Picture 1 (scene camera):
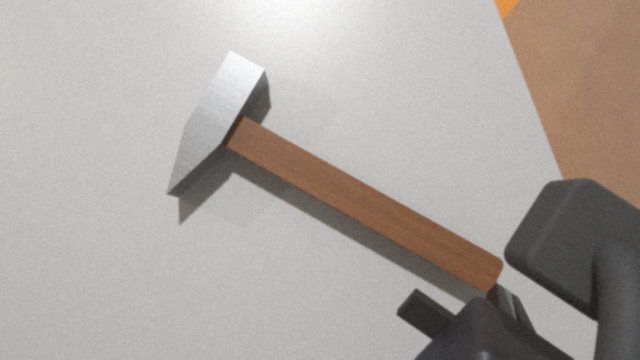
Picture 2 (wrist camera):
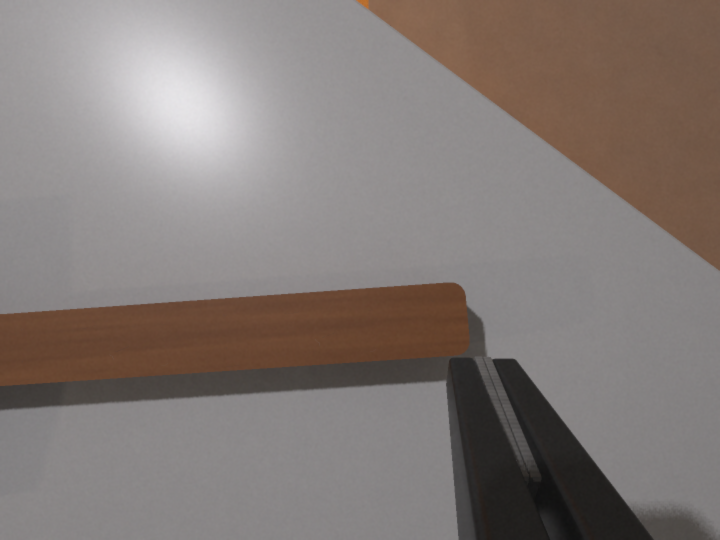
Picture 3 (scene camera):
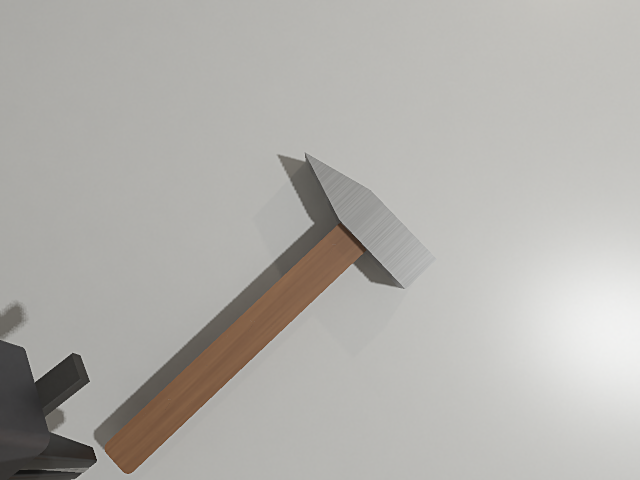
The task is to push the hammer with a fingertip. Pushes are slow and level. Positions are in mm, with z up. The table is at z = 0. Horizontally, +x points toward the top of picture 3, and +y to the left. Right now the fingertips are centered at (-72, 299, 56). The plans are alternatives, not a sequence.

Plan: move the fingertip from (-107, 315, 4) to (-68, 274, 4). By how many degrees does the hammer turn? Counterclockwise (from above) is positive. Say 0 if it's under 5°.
0

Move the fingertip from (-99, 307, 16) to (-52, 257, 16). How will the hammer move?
It slides along with almost no turn.

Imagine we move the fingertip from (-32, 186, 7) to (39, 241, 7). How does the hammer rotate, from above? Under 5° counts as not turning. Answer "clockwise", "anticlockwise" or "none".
clockwise

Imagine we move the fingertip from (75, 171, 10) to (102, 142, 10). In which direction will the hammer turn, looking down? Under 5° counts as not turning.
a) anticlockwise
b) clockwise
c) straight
b

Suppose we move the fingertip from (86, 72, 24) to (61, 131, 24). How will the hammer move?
It slides along with almost no turn.

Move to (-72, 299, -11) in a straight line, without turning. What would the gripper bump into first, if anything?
The hammer
